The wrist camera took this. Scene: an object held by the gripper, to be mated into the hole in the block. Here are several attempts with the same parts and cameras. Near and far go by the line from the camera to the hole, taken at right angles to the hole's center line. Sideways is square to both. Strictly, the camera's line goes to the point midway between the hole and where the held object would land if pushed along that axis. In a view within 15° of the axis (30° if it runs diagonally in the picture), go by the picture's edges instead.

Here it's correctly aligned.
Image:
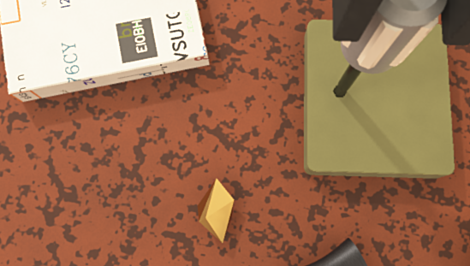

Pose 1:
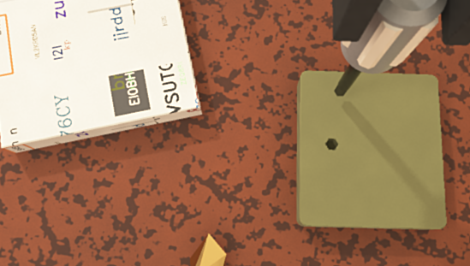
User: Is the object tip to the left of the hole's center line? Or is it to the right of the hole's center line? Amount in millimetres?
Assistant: 3 mm right
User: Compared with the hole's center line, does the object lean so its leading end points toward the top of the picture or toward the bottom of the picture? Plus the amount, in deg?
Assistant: 0°
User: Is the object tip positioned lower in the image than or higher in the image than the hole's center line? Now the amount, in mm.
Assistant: 24 mm higher
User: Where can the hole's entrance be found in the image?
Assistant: (332, 144)
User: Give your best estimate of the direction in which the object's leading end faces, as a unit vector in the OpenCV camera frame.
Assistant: [-0.03, 0.22, 0.97]

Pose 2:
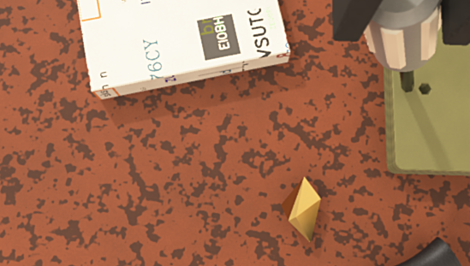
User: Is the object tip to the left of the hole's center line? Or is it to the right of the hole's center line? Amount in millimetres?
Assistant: 8 mm left
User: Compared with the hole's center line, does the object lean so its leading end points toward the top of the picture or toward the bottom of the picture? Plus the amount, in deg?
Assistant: 1° up
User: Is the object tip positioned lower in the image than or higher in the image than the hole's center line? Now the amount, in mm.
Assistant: 0 mm
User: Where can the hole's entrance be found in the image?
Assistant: (425, 88)
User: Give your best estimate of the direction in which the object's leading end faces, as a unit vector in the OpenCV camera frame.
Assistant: [0.31, 0.20, 0.93]

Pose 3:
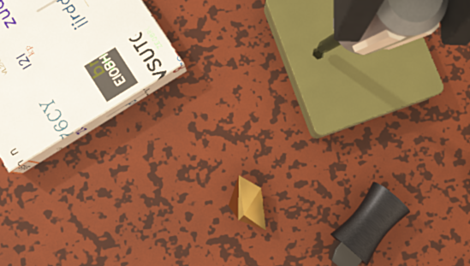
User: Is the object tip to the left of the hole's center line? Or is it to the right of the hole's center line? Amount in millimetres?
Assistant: 1 mm right
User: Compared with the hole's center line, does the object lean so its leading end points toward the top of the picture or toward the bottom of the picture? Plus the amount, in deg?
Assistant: 9° up
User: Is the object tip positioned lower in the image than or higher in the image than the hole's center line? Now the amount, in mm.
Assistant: 1 mm higher
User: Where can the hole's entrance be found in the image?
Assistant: (318, 53)
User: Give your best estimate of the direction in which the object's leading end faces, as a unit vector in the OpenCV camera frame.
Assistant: [-0.12, -0.01, 0.99]

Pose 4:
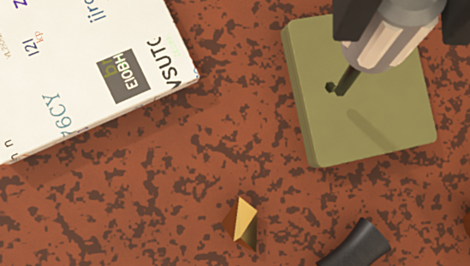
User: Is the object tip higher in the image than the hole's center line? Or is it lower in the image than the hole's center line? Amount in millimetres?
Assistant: 4 mm lower
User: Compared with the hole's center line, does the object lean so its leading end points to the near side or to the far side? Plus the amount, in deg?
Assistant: 8° to the far side
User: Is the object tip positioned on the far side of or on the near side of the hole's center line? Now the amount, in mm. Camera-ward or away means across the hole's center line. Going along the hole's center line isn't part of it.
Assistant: 2 mm to the near side
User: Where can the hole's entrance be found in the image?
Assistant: (330, 87)
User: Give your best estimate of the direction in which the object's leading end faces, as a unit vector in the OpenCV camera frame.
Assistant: [-0.03, 0.22, 0.97]

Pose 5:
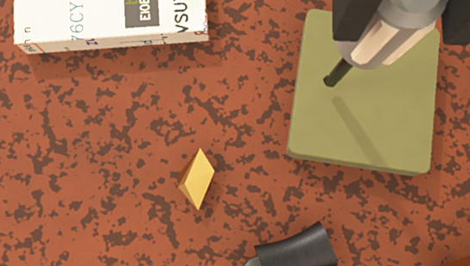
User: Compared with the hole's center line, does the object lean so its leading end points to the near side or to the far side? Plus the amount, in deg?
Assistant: 1° to the far side
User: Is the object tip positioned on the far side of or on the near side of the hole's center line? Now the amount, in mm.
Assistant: 3 mm to the near side
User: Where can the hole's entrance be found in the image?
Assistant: (329, 80)
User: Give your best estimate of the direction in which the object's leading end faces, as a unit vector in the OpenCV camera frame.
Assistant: [-0.08, 0.17, 0.98]

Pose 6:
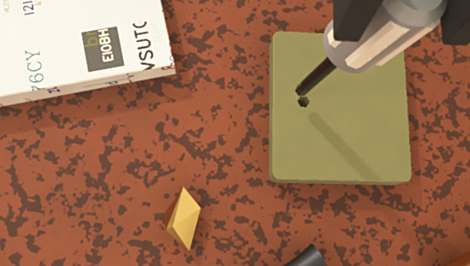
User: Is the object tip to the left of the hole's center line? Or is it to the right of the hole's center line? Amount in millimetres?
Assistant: 4 mm left
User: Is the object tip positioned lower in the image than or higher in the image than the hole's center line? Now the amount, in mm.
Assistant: 2 mm higher
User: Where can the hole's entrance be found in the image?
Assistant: (303, 101)
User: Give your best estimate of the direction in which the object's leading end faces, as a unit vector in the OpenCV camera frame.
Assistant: [-0.24, 0.22, 0.95]

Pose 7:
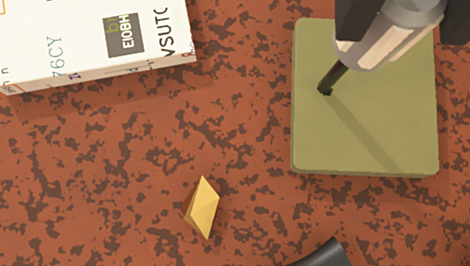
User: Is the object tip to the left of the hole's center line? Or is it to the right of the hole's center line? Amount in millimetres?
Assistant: 2 mm left
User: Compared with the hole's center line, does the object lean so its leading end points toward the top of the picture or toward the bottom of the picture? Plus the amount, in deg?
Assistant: 1° up
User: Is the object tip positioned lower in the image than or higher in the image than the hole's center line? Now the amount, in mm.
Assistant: 1 mm higher
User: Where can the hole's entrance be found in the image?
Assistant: (326, 89)
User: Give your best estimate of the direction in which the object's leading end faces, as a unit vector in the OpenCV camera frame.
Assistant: [-0.12, 0.20, 0.97]
